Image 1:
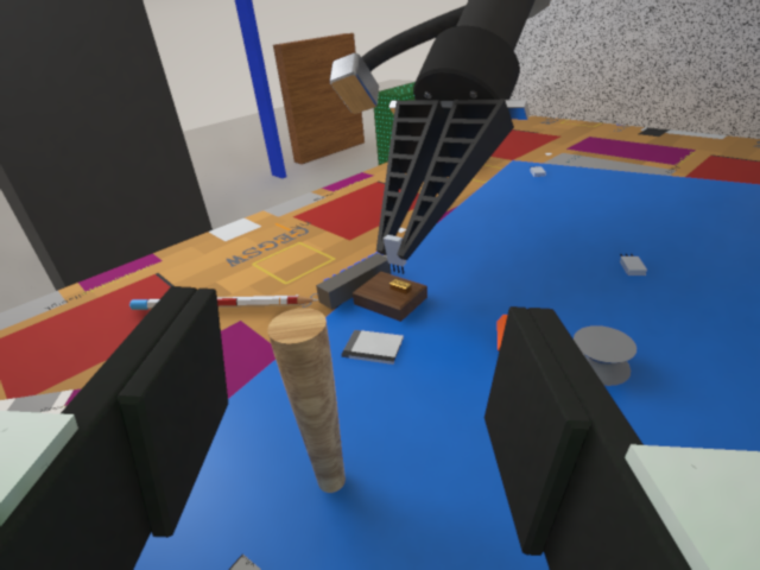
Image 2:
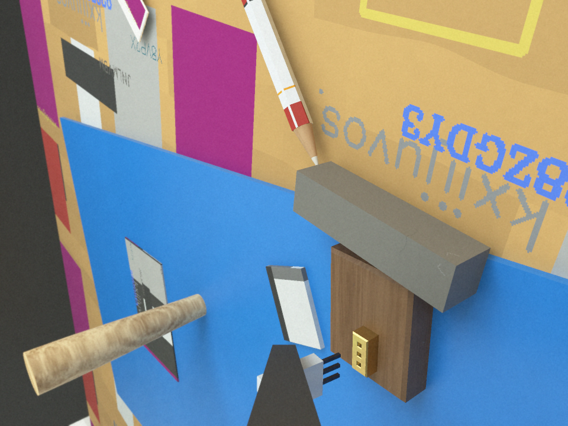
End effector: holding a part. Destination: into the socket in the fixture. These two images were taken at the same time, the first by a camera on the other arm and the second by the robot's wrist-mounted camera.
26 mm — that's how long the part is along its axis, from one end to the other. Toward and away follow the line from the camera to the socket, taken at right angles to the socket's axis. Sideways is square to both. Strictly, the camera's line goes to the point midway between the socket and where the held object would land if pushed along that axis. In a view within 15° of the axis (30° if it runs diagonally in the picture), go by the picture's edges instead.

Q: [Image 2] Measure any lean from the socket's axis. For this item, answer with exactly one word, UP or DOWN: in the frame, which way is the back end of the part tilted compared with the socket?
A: UP
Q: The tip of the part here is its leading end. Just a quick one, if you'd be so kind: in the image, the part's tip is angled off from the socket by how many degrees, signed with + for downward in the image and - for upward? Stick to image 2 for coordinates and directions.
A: +5°
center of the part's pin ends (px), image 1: [399, 272]
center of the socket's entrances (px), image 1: [400, 283]
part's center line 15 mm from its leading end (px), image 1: [395, 253]
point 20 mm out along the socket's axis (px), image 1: [398, 257]
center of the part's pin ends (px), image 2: [339, 364]
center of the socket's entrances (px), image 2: [358, 355]
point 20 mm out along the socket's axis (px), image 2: [308, 384]
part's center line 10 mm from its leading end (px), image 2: [311, 377]
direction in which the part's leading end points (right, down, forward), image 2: [0.84, -0.19, 0.51]
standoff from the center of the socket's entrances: 8.2 mm
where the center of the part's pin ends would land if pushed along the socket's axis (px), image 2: [359, 353]
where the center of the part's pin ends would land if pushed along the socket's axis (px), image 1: [399, 283]
